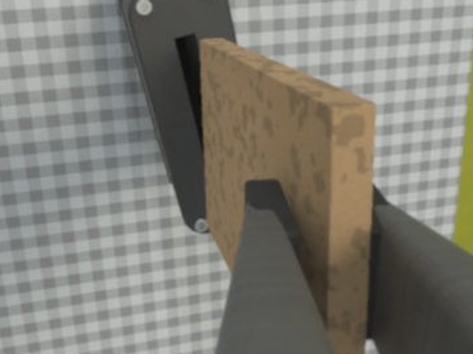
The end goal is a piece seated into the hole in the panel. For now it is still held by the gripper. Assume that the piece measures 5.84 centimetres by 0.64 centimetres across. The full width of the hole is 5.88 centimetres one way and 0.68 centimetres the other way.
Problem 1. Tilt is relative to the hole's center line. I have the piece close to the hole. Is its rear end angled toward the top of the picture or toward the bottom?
Top

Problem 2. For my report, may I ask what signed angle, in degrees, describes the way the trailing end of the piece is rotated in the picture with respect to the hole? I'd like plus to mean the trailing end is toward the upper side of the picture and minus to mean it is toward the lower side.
+2°

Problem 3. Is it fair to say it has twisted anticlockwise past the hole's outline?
No

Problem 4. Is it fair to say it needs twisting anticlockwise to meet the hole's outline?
Yes

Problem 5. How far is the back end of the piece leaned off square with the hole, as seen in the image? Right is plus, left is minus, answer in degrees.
2°

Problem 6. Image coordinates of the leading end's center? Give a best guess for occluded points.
(213, 135)

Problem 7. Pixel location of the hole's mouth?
(205, 122)

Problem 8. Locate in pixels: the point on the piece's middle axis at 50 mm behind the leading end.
(278, 213)

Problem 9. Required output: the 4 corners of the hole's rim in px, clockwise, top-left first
(173, 38), (195, 32), (233, 197), (215, 203)

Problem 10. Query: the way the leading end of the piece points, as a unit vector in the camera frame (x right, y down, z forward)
[-0.22, -0.20, 0.95]

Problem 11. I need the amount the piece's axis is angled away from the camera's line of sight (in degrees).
24 degrees

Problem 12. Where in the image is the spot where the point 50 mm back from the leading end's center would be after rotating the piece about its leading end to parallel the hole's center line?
(270, 223)

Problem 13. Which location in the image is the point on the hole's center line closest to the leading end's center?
(213, 135)

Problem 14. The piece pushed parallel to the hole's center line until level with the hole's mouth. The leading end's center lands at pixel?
(205, 122)
